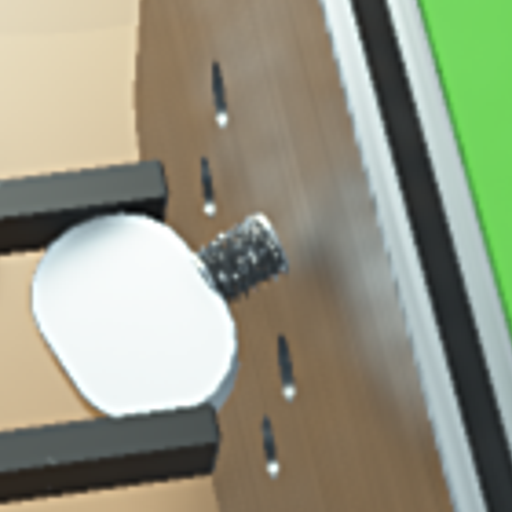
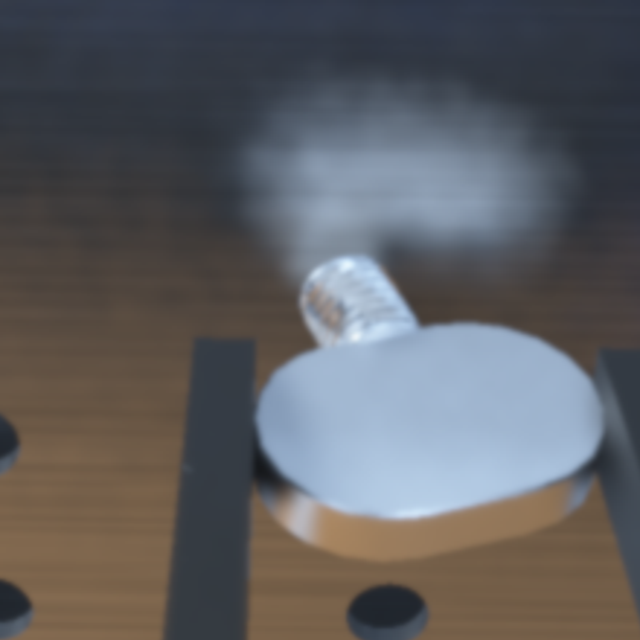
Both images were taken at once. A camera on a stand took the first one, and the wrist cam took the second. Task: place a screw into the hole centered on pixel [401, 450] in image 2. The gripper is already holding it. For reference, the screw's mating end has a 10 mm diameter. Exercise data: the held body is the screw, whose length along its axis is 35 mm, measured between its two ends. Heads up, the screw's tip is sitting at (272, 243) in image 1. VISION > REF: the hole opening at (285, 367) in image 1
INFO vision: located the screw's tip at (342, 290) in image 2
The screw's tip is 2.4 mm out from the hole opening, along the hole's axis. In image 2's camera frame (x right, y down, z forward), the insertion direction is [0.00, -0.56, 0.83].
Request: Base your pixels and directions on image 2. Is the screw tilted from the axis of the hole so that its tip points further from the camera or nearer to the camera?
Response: nearer
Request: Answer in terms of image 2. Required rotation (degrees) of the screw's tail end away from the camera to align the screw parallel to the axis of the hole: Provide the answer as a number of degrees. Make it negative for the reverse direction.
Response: -13
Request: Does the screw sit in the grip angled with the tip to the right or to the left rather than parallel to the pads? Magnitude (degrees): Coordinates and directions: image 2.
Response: left, 20 deg
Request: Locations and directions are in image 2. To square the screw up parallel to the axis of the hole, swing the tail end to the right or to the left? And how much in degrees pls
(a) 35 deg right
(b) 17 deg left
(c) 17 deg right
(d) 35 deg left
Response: b
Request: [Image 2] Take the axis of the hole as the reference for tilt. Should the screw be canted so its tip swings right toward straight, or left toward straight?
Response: Right
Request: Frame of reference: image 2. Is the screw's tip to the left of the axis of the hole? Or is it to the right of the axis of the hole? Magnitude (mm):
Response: left, 4.5 mm
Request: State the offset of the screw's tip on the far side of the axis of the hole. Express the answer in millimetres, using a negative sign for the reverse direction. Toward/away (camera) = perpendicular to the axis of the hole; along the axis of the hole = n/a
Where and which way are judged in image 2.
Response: -23.1
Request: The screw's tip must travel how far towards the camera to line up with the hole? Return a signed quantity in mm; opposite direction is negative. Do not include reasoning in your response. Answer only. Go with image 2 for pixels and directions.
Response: -23.1
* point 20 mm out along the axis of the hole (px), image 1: (154, 389)
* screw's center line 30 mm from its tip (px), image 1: (91, 352)
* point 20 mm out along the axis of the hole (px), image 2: (415, 560)
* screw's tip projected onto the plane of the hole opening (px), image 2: (341, 279)
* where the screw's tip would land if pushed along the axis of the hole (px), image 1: (289, 240)
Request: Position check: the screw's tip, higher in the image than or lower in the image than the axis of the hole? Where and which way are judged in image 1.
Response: higher
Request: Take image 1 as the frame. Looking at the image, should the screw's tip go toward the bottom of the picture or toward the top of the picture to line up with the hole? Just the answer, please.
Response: down
